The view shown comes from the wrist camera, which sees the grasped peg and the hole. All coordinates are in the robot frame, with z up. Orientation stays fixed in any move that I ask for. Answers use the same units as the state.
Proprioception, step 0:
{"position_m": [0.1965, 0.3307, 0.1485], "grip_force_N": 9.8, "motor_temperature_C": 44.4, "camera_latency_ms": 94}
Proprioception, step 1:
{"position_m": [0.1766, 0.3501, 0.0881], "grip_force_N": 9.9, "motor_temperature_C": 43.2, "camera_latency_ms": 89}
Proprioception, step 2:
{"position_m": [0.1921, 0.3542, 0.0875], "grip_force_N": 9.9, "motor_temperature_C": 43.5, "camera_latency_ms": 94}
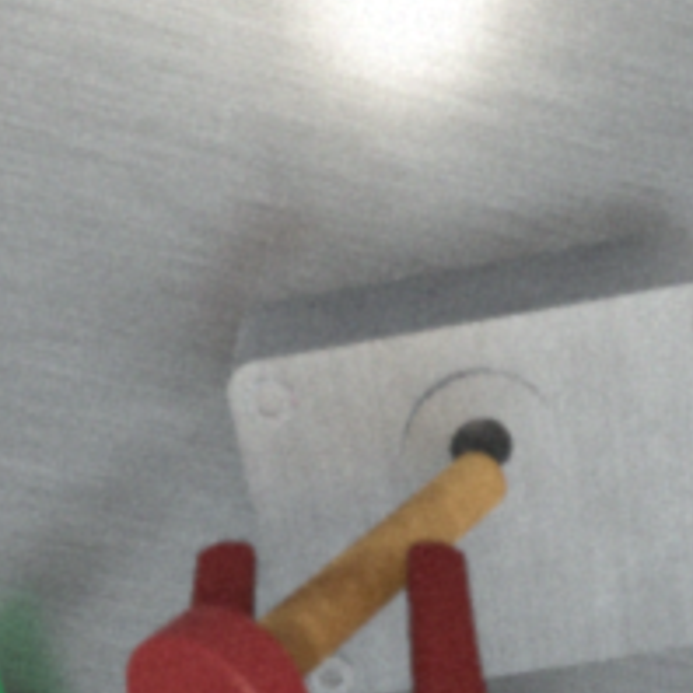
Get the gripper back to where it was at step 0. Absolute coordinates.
[0.1965, 0.3307, 0.1485]

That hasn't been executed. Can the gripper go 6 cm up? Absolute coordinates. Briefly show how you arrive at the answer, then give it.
Now at [0.1921, 0.3542, 0.0875]
Move by [0.0000, 0.0000, 0.0600]
x: 0.1921 + 0.0000 = 0.1921
y: 0.3542 + 0.0000 = 0.3542
z: 0.0875 + 0.0600 = 0.1475
Answer: [0.1921, 0.3542, 0.1475]
